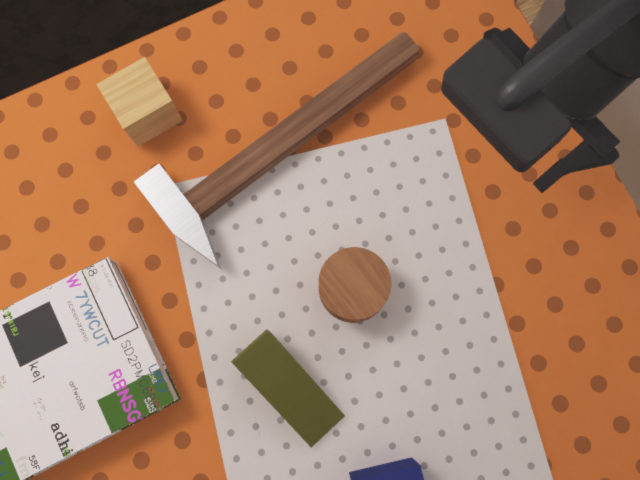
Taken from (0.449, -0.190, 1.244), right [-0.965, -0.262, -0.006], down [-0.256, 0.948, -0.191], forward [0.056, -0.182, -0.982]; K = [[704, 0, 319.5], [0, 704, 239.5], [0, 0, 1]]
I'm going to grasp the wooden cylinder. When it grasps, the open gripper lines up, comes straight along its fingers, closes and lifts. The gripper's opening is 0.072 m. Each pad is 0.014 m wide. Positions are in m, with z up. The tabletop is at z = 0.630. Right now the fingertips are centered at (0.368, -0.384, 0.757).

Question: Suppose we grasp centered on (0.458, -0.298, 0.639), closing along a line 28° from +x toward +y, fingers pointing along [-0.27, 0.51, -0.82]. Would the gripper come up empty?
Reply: Yes.
